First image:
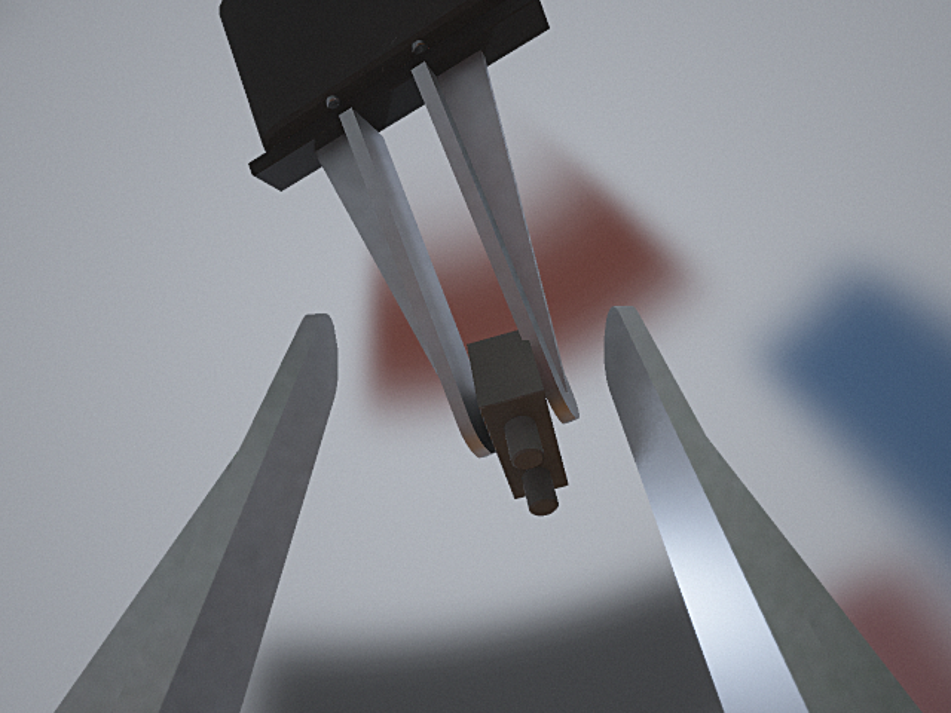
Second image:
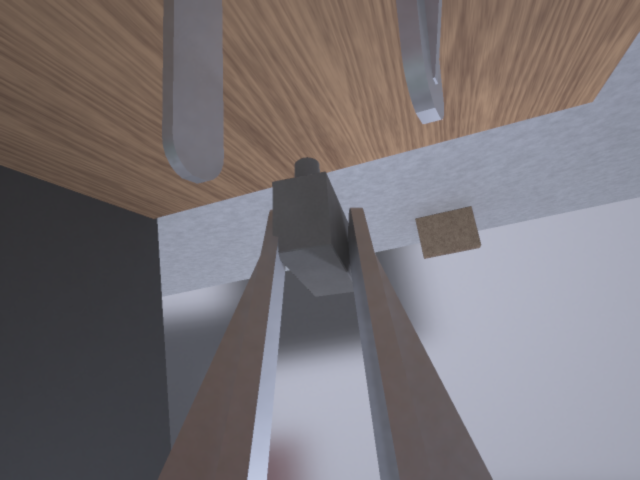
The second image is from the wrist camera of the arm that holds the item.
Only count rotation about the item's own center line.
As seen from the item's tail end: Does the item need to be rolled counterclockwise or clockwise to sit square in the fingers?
Clockwise
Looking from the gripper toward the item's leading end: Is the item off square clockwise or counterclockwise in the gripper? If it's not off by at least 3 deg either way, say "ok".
Counterclockwise
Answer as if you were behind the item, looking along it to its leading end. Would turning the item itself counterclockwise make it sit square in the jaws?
No
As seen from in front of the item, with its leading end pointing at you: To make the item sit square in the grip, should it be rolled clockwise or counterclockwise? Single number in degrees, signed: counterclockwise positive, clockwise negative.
14
